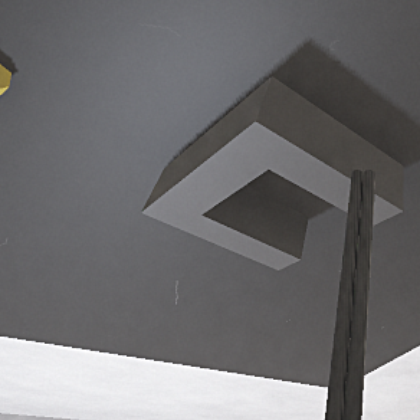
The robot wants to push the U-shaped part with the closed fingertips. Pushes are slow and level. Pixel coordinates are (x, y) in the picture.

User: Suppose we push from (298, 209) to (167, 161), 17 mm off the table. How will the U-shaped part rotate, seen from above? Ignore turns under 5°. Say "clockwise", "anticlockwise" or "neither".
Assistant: neither
